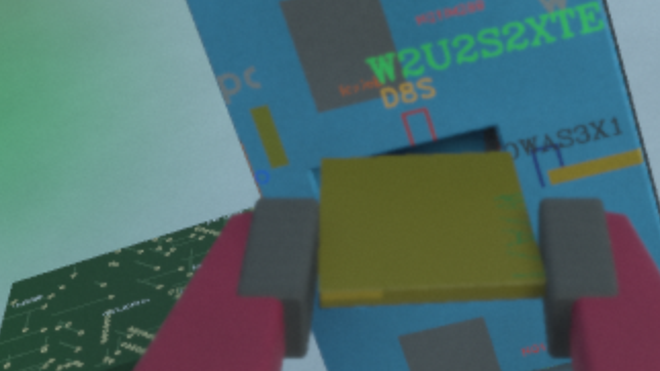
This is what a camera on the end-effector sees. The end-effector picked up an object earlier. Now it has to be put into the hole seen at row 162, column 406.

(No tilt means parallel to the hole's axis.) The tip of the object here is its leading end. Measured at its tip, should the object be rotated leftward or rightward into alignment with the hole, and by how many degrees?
Rightward, 4°
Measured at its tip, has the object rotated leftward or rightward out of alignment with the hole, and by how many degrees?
Leftward, 4°
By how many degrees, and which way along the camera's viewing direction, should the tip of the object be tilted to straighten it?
6° toward the camera
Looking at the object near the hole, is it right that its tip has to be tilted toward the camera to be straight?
Yes
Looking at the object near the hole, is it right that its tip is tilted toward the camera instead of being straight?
No
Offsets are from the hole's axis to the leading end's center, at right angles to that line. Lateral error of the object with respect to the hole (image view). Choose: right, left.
Right
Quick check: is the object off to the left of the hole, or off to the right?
It's off to the right.
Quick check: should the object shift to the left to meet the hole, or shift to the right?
It should shift to the left.
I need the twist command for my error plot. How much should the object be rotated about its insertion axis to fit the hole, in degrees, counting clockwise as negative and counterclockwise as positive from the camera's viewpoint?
16°
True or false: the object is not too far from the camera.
True
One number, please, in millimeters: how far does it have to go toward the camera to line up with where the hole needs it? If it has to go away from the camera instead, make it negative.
-7.2 mm
